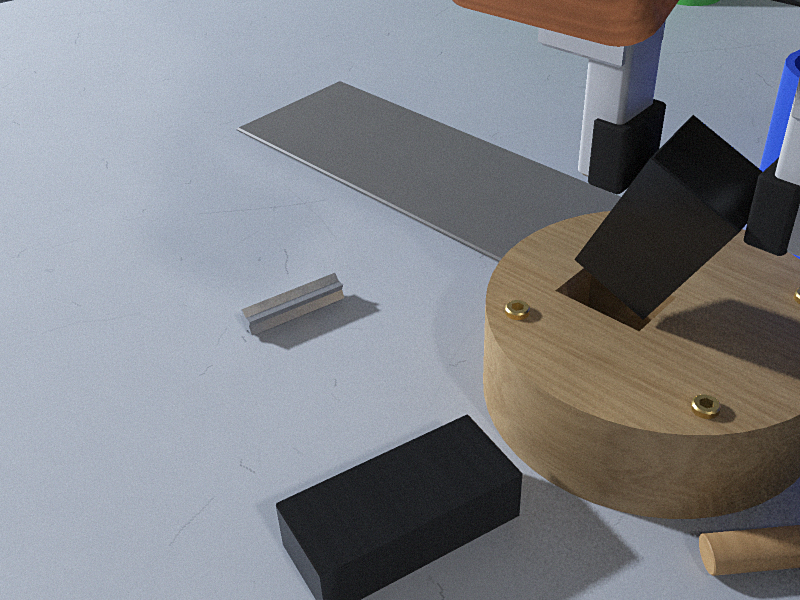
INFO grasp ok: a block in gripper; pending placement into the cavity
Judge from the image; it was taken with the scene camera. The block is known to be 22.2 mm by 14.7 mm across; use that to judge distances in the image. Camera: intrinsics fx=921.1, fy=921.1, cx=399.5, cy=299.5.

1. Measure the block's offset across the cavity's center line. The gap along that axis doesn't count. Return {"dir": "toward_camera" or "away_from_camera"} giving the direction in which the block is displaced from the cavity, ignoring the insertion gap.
{"dir": "toward_camera"}
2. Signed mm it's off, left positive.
-1.8 mm
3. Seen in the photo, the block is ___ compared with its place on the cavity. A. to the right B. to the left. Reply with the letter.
A
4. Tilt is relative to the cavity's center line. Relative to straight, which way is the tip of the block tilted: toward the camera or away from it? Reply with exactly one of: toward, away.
away
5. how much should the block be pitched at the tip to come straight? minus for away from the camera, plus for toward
+28°
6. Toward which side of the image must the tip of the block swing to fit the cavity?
Right
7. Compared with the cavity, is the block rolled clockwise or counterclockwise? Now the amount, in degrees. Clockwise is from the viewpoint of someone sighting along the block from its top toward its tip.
counterclockwise, 1°
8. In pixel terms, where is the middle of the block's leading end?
(625, 270)
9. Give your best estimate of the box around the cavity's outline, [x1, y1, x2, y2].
[555, 260, 676, 331]
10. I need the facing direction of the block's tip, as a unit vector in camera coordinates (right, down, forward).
[-0.12, 0.35, 0.93]
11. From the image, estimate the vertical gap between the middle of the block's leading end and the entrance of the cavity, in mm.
8.4 mm
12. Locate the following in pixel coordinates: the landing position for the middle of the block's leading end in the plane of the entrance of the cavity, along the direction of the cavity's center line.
(621, 297)
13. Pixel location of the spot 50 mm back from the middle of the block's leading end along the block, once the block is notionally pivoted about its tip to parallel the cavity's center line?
(653, 83)
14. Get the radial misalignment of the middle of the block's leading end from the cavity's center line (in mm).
2.0 mm
